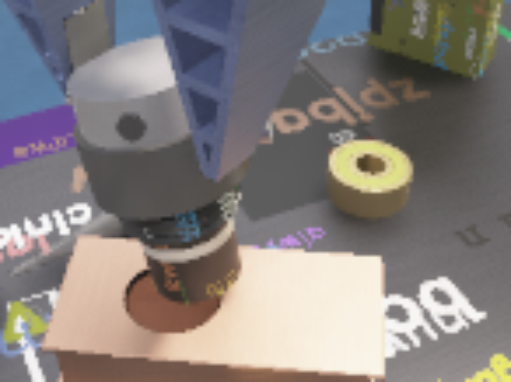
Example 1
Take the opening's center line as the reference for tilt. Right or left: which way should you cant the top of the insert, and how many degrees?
Right, 10 degrees
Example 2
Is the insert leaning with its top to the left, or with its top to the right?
Top to the left
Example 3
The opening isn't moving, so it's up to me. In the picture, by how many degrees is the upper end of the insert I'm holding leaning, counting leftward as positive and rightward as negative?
10°
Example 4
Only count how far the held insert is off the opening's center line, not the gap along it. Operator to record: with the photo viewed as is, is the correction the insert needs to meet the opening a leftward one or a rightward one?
Leftward
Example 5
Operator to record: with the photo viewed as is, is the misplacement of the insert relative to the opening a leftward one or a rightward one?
Rightward
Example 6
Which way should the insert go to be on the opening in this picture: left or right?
left
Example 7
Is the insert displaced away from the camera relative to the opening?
Yes
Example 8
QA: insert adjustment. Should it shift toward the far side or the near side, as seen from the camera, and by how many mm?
Near side, 5.0 mm
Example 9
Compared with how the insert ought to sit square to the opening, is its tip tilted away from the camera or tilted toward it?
Toward it
